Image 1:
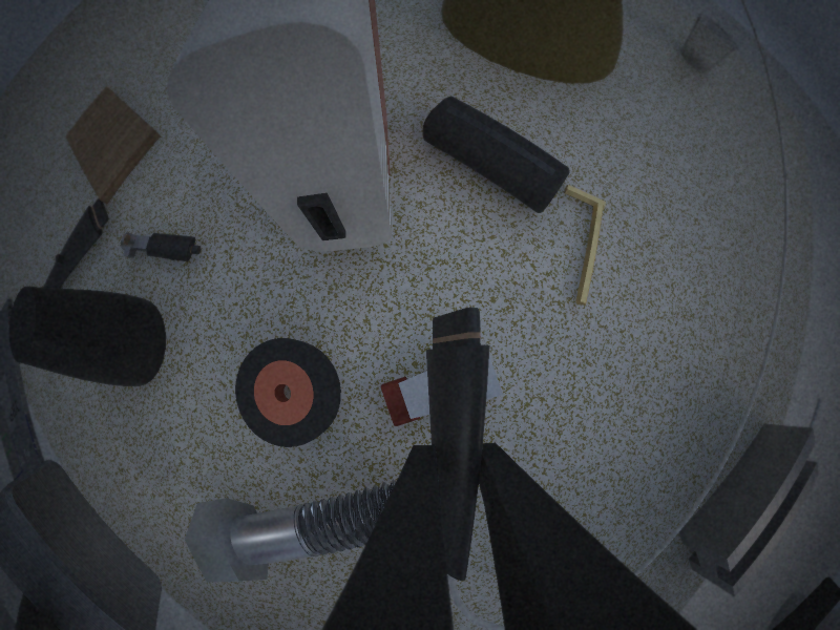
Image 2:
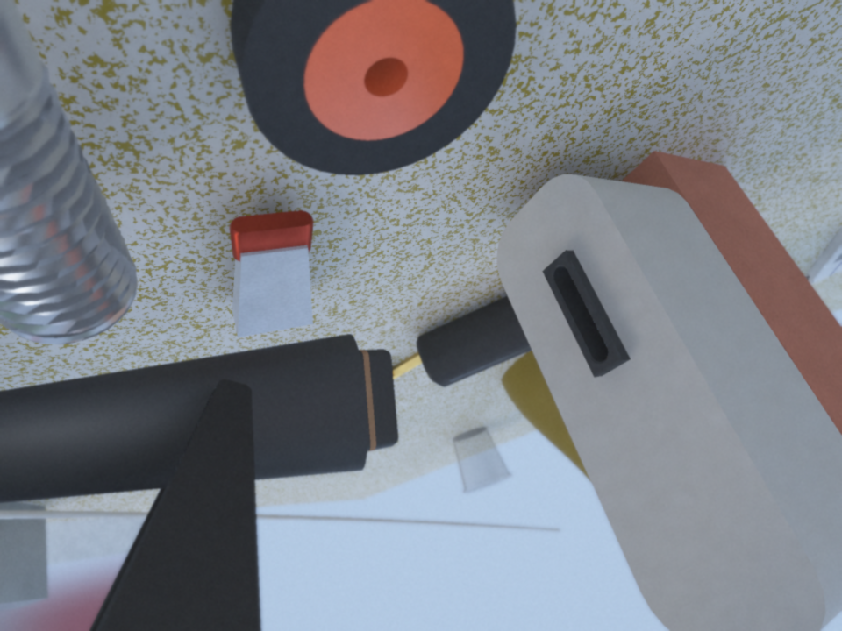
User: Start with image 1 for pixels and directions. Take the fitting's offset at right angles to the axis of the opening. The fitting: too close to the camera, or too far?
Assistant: Too close
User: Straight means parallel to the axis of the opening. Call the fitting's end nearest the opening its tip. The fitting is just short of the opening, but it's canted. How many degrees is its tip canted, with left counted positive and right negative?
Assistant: -5°
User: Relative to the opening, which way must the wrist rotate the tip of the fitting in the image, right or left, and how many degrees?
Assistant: Left, 5 degrees
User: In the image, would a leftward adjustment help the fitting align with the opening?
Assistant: Yes
